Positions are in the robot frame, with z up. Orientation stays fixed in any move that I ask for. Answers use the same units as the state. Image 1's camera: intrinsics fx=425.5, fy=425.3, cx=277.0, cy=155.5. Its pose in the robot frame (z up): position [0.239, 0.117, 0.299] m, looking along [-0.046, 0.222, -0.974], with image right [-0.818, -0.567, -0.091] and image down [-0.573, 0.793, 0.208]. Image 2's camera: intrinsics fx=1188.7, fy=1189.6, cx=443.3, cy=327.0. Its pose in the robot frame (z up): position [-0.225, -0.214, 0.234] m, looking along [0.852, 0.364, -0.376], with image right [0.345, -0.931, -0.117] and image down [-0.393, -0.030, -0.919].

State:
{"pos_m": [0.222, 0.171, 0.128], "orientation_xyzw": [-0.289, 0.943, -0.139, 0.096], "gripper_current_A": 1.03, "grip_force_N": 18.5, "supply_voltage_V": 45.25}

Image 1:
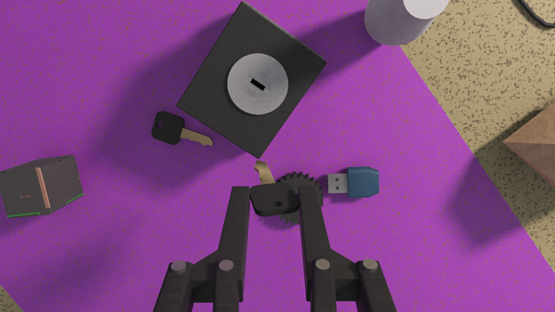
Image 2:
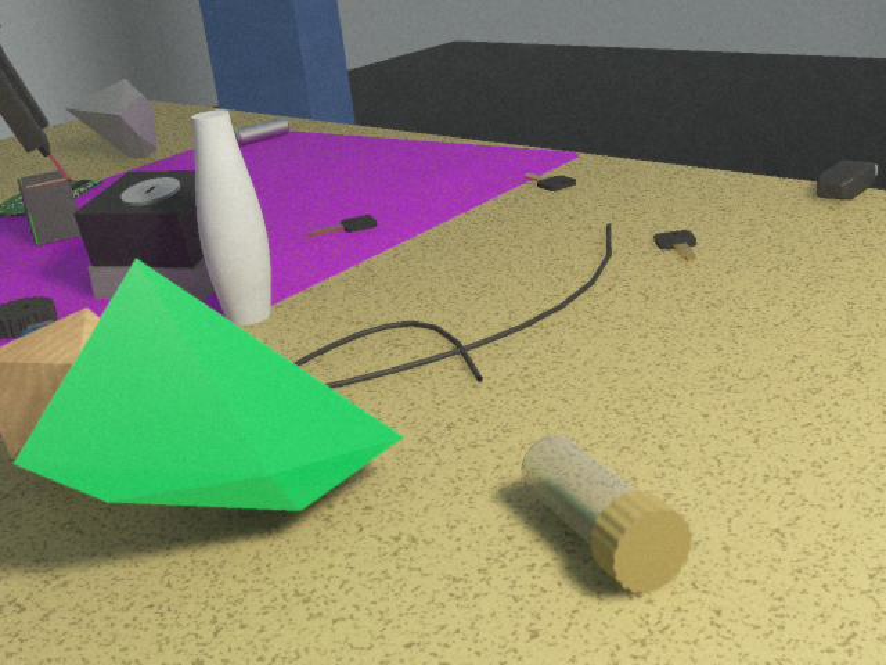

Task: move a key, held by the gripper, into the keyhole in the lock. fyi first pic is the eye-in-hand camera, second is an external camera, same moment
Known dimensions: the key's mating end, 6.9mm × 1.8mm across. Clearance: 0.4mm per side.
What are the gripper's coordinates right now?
[0.222, 0.171, 0.128]
